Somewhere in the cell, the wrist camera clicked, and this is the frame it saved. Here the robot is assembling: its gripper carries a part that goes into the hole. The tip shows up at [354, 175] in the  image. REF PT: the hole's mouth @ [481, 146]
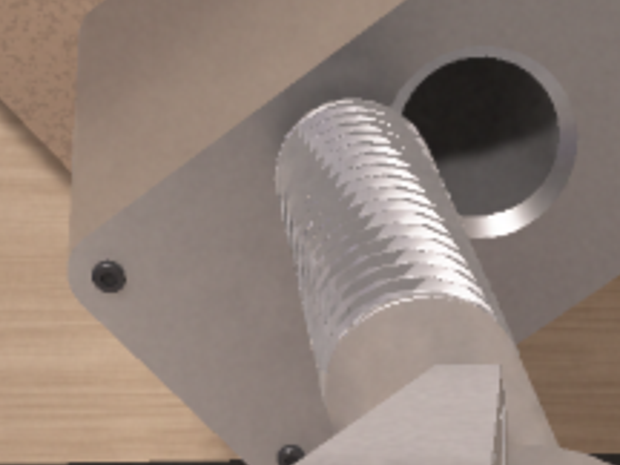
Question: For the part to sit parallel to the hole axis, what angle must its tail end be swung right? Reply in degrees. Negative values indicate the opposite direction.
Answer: -2
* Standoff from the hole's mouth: 4.2 mm
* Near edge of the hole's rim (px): [457, 66]
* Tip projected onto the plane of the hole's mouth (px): [350, 161]
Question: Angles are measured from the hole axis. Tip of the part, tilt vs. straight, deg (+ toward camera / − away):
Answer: -2°
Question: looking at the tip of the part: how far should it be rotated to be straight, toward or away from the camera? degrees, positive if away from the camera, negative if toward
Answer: -2°
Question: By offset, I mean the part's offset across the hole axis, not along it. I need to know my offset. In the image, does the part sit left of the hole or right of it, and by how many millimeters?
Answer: Left of it, 16.4 mm
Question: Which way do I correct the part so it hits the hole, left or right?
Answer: right
